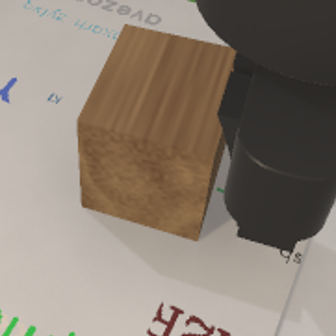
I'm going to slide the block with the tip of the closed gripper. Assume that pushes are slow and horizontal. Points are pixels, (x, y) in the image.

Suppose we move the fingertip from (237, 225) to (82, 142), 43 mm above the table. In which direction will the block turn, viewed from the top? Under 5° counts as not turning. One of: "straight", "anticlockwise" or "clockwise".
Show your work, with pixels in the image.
In the image, it goes mostly left.
The center of mass is at (160, 131). Projected to the push's height, it's at (163, 105).
The push's line passes below the center of mass.
Pushing left, below the center of mass, turns it clockwise.
Answer: clockwise
